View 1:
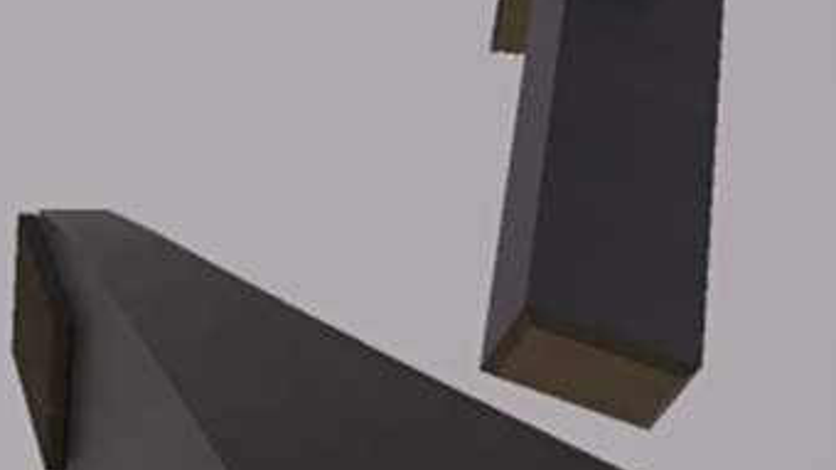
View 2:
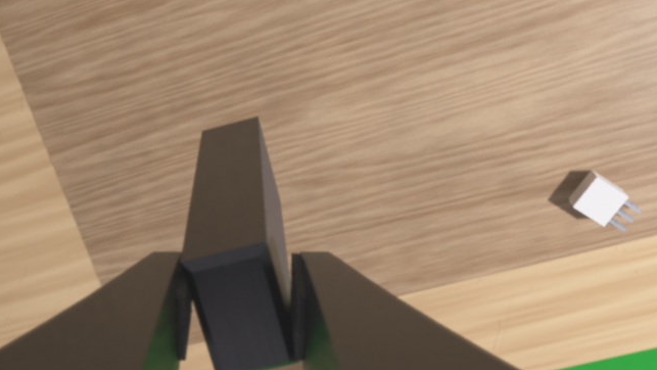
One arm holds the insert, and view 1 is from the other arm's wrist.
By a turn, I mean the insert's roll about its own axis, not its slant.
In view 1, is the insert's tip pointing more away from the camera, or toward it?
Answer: Toward
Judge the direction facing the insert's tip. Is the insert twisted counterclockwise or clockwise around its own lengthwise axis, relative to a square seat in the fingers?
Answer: Clockwise
